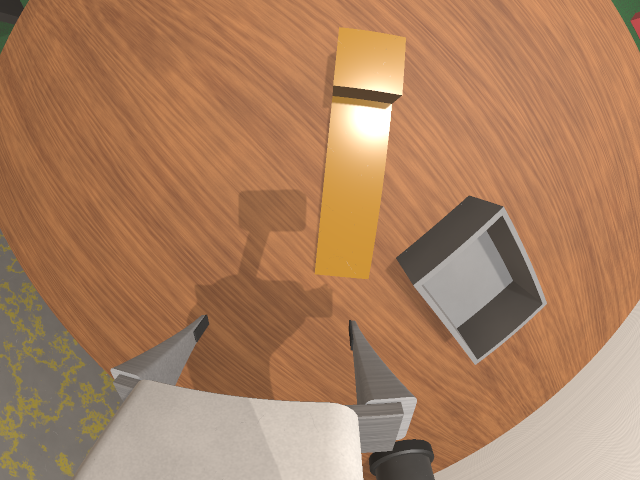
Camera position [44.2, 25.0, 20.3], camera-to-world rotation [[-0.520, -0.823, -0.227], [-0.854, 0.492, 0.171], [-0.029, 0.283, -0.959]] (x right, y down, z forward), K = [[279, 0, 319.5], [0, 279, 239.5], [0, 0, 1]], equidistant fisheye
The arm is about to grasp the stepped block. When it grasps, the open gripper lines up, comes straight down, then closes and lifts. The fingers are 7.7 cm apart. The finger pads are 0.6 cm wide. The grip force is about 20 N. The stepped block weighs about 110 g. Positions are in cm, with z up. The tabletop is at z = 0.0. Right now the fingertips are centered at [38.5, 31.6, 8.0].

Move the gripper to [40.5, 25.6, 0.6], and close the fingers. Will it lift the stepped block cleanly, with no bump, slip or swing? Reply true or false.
true

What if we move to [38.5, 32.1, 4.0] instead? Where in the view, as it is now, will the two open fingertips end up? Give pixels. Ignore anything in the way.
[224, 292] and [337, 294]

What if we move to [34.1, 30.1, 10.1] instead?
[269, 390] and [414, 388]
